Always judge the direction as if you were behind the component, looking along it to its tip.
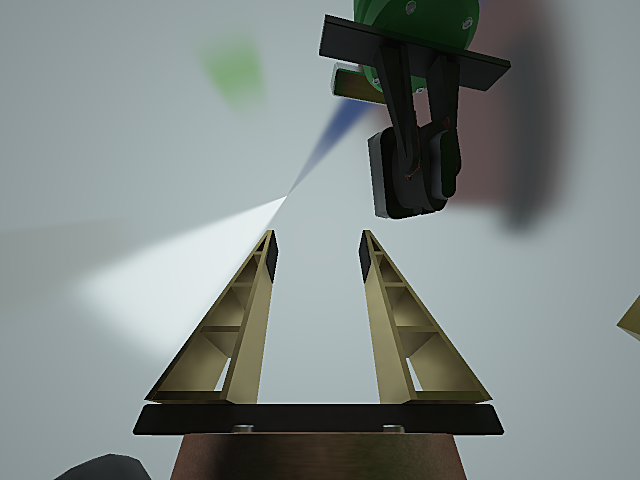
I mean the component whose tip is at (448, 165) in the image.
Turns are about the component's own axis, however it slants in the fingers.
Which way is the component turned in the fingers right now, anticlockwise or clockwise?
clockwise
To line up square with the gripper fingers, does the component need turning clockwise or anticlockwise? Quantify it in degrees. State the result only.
15.0° anticlockwise
